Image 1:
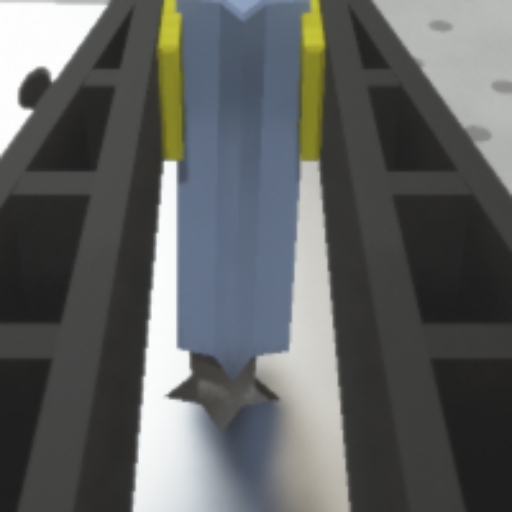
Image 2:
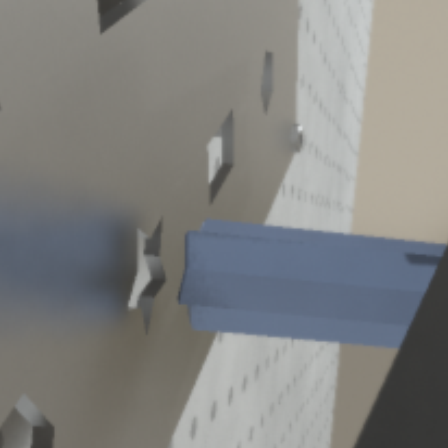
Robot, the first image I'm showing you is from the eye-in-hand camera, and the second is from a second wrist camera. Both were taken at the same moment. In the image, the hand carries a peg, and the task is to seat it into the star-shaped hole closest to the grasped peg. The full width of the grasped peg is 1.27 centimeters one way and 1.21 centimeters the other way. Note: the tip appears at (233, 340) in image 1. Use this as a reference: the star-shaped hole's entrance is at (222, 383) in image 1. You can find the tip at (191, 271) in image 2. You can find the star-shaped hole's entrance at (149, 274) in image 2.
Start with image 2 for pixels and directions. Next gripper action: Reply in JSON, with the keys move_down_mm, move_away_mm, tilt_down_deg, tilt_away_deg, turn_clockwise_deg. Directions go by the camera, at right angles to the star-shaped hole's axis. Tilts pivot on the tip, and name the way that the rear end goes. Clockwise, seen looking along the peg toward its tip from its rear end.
{"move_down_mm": 0.7, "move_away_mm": -3.4, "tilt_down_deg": 0, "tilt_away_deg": 0, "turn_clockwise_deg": 0}
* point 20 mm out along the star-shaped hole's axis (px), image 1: (225, 244)
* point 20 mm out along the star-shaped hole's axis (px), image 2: (339, 293)
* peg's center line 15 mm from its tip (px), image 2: (329, 285)
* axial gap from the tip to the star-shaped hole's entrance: 4 mm
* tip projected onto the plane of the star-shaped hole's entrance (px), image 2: (158, 268)
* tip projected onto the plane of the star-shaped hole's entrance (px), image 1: (232, 362)
